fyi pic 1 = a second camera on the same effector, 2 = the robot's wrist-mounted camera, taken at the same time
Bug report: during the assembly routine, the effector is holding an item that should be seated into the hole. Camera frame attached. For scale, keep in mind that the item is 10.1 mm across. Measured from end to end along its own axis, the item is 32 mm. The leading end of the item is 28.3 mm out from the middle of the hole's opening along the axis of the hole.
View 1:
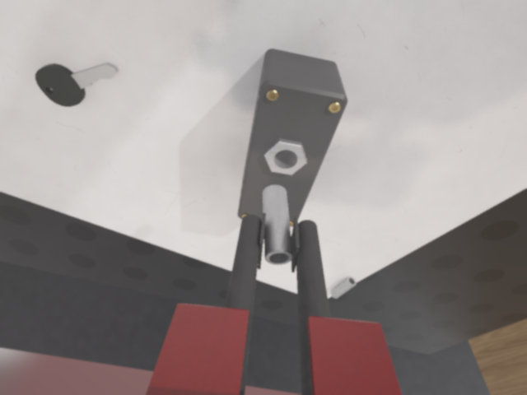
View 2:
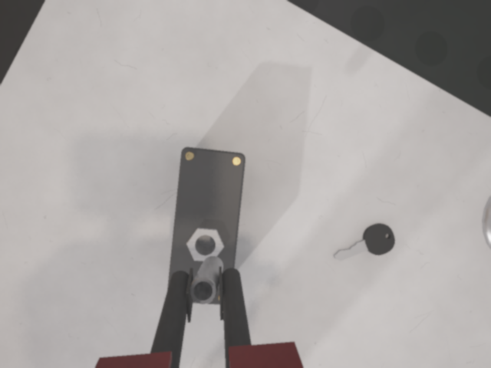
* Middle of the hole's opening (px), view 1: [285, 159]
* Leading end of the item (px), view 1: [274, 193]
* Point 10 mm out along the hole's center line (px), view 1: [285, 172]
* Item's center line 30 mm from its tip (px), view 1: [278, 254]
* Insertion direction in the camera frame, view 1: [0.05, -0.72, 0.70]
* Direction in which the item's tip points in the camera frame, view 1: [-0.02, -0.74, 0.67]
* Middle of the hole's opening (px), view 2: [205, 245]
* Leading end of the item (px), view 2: [212, 266]
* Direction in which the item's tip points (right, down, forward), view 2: [-0.01, 0.01, 1.00]
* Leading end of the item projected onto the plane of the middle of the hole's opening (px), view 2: [214, 251]
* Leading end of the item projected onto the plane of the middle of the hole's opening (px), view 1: [275, 152]
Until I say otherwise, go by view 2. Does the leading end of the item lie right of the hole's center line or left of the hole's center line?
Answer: Right
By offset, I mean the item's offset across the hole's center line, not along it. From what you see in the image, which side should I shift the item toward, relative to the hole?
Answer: The left
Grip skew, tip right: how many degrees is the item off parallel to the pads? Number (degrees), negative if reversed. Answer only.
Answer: 6
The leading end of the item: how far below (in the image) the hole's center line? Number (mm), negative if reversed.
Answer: 3.6
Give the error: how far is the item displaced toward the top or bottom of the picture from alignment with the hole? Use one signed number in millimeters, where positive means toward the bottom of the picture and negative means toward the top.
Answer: +3.6 mm
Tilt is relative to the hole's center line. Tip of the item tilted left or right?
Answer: Right
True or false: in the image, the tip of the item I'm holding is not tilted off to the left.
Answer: True
